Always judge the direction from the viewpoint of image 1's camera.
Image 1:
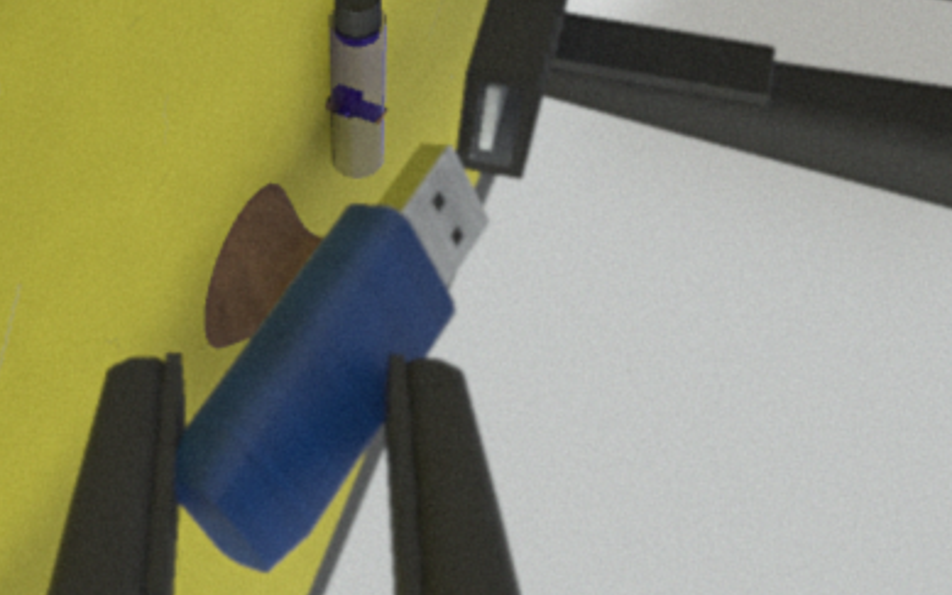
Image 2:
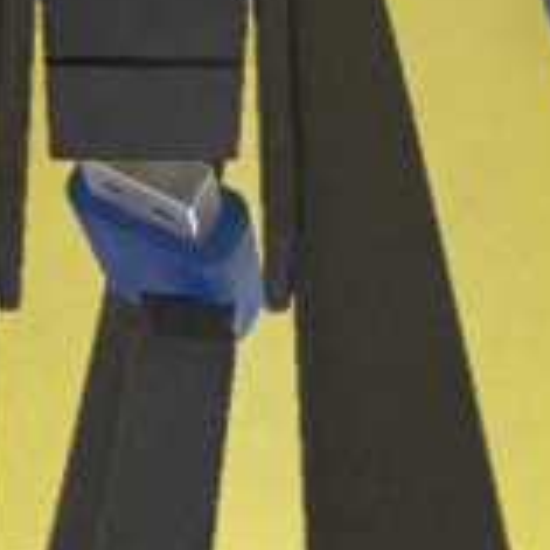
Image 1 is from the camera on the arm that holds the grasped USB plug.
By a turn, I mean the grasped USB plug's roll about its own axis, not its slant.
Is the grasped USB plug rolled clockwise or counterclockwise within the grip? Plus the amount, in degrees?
33° counterclockwise

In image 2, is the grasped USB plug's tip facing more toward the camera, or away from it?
toward
